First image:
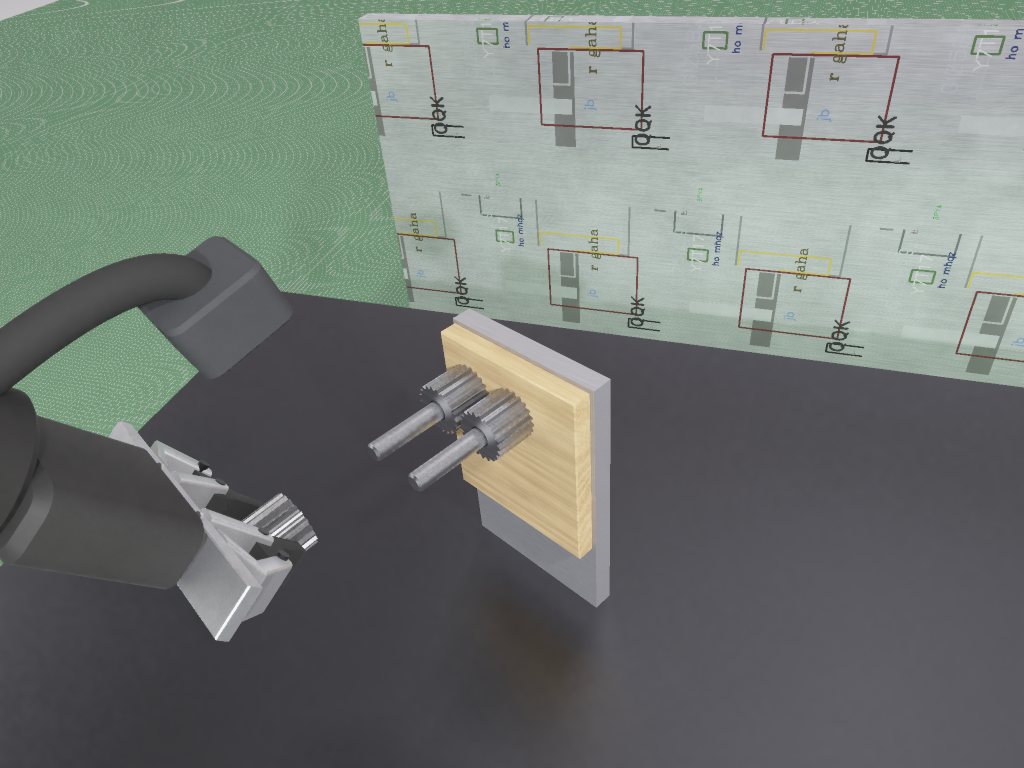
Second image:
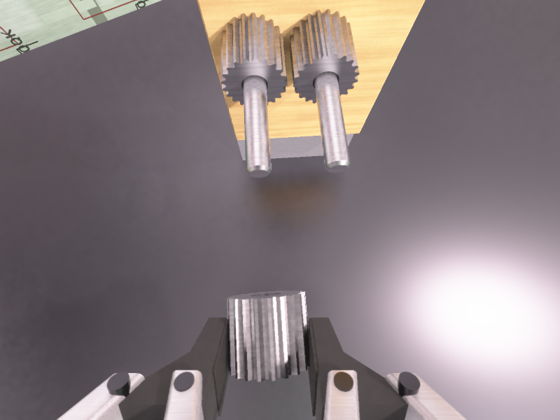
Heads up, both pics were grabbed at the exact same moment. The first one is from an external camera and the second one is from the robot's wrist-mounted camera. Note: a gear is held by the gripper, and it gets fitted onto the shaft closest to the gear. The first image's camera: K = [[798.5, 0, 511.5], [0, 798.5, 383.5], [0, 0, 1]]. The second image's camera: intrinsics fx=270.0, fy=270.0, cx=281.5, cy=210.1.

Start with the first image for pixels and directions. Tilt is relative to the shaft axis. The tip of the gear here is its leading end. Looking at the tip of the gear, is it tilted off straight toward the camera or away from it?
Toward

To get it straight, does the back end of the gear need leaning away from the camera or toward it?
Toward the camera

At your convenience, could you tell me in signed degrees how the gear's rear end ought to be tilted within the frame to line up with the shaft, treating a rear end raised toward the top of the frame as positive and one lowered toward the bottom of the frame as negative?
+3°

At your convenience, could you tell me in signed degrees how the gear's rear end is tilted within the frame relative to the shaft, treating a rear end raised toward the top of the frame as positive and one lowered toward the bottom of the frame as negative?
-3°

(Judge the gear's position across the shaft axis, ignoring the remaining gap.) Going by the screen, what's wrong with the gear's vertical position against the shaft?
It's low

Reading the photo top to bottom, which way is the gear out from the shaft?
Toward the bottom

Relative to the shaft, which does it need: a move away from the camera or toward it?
toward
